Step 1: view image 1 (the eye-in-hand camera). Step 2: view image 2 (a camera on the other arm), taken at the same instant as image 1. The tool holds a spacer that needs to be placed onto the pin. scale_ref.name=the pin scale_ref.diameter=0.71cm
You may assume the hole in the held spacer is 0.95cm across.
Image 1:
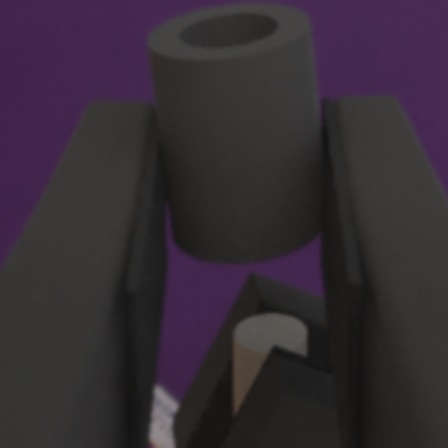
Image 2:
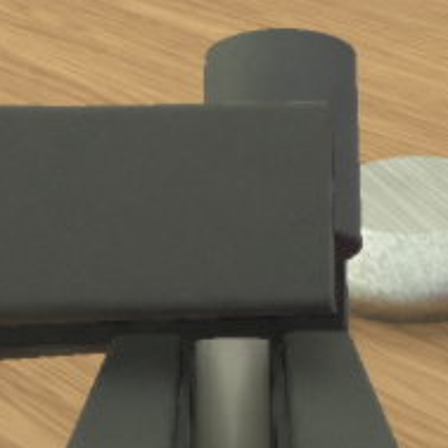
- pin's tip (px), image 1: (270, 332)
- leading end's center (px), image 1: (251, 226)
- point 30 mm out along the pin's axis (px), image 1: (270, 35)
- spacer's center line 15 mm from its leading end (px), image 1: (235, 83)
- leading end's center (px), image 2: (282, 251)
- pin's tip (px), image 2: (232, 342)
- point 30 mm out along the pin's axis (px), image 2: (232, 41)
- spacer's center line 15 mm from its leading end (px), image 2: (281, 107)
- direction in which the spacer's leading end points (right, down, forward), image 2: [0.03, 0.92, -0.40]
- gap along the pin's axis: 9 mm
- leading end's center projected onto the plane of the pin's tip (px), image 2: (283, 342)
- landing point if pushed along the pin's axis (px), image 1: (251, 308)
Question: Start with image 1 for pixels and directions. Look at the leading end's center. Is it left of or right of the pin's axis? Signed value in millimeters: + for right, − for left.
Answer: -2
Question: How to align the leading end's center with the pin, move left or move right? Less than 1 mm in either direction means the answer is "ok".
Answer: right
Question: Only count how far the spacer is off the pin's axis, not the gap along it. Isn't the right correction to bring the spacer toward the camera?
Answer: Yes
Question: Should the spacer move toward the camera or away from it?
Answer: toward
